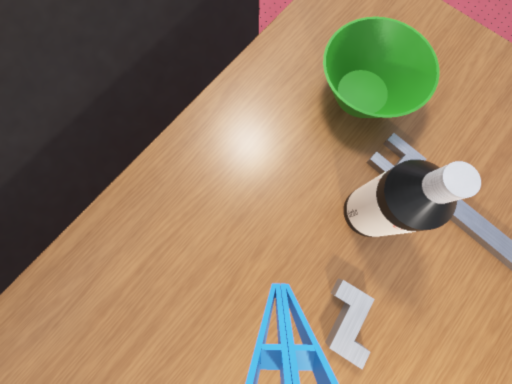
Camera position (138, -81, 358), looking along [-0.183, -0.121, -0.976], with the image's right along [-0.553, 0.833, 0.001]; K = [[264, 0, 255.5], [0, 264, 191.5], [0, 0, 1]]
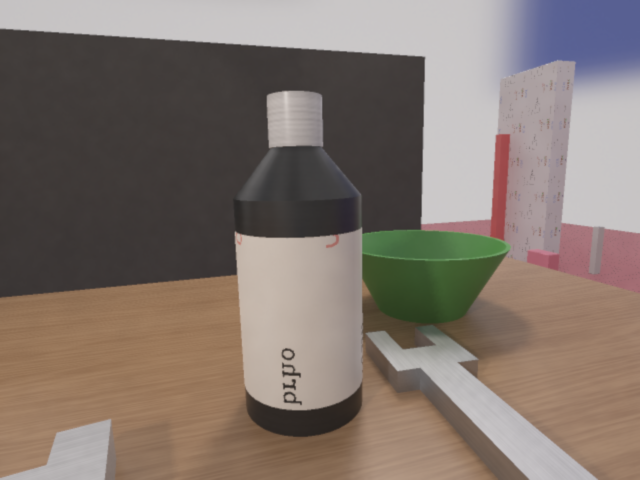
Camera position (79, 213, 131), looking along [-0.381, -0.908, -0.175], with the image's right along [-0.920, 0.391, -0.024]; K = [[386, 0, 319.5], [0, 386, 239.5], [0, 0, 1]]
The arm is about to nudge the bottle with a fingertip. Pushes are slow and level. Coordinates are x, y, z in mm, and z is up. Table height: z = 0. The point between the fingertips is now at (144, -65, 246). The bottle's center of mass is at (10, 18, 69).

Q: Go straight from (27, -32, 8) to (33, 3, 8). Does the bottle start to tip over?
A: No.
